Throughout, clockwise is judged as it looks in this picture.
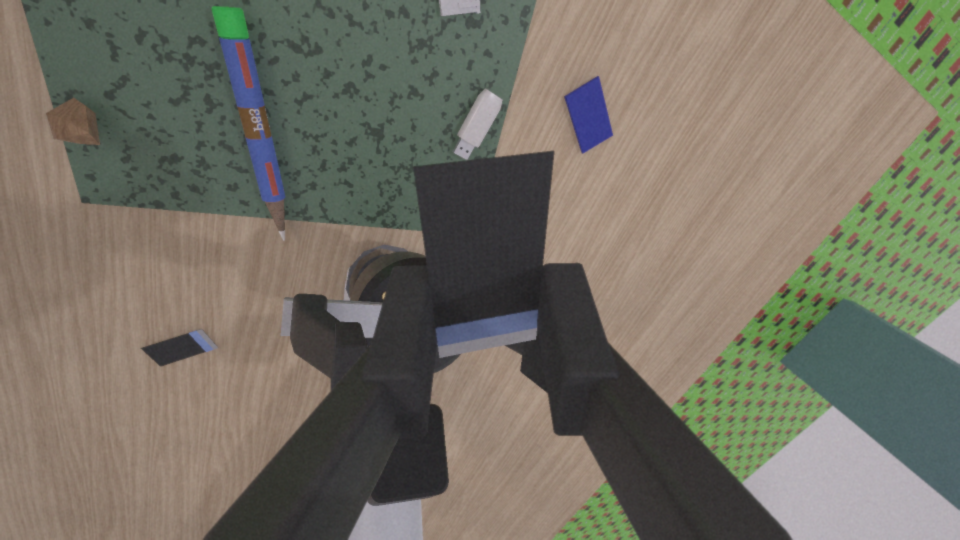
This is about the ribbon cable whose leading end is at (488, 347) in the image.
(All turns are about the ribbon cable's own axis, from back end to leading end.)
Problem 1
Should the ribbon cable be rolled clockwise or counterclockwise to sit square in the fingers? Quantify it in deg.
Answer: 13 deg clockwise
